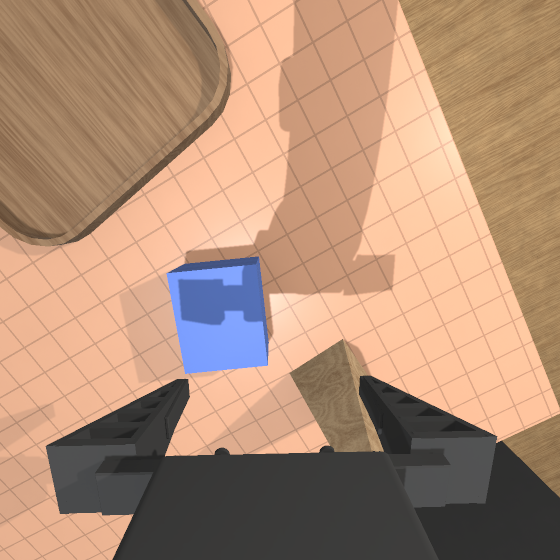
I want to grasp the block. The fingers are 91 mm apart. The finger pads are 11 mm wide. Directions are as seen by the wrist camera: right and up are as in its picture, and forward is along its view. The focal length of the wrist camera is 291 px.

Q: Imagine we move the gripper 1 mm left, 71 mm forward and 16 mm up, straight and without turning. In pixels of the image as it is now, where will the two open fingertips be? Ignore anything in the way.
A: (215, 333) and (332, 332)

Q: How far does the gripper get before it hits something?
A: About 67 mm

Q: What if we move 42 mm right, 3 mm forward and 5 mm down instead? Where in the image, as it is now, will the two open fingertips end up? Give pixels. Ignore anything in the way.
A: (268, 394) and (434, 391)

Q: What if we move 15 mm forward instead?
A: (197, 378) and (352, 375)
